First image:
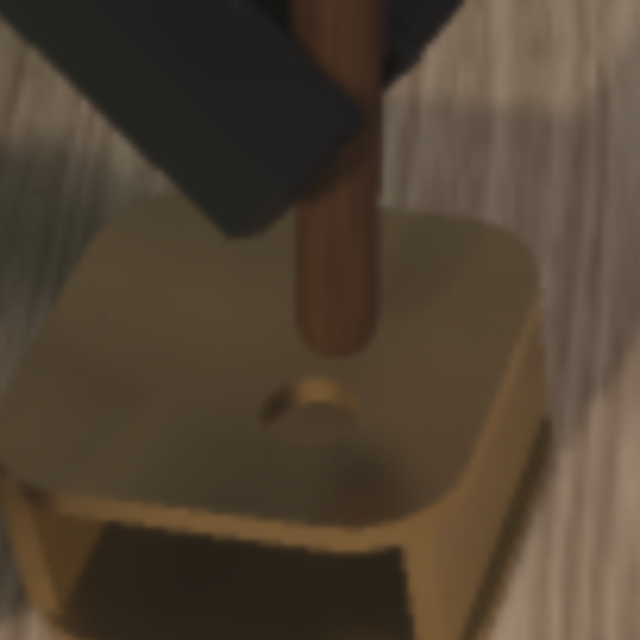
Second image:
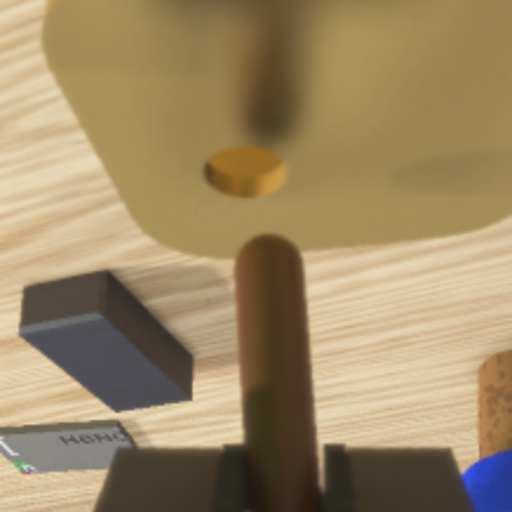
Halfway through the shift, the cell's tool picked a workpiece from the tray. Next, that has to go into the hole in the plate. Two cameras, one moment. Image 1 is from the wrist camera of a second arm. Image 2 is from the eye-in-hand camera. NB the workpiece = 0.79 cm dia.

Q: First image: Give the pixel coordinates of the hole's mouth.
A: [310, 411]
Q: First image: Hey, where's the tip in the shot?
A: [336, 348]
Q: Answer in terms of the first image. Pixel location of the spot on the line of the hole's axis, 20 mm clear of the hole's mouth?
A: [282, 249]
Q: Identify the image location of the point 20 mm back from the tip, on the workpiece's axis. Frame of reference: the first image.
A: [337, 177]
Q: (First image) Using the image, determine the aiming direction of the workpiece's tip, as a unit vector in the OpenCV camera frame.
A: [-0.09, 0.69, 0.72]
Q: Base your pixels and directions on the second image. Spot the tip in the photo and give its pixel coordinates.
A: [267, 238]
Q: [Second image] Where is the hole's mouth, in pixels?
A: [245, 173]
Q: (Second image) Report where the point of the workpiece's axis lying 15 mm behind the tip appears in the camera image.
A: [275, 363]
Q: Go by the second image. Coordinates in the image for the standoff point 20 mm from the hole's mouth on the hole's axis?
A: [242, 330]
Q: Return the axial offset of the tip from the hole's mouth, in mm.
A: 6.9
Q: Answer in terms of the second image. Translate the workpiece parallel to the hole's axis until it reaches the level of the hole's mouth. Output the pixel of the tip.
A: [267, 186]
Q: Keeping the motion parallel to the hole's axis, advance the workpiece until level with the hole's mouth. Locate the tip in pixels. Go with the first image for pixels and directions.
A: [345, 402]
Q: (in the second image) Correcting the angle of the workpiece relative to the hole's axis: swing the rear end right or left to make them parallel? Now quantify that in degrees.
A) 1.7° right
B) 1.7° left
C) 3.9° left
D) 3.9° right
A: C
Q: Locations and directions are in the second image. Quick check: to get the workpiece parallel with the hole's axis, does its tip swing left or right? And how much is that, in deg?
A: 3.9° right
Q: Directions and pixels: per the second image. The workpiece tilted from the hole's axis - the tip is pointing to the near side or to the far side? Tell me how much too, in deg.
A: 6.2° to the near side
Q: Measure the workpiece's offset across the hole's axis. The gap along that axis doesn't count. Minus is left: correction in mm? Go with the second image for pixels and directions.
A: -2.5 mm
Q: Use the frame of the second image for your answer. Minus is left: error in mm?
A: 2.5 mm
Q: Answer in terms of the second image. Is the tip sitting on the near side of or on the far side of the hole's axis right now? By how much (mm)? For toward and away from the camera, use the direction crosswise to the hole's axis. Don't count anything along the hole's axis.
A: 2.5 mm to the far side
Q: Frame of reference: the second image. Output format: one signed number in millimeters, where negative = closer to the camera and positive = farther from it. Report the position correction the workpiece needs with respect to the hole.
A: -2.5
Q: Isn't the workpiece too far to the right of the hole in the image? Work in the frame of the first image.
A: Yes
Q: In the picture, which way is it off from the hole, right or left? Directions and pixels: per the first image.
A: right
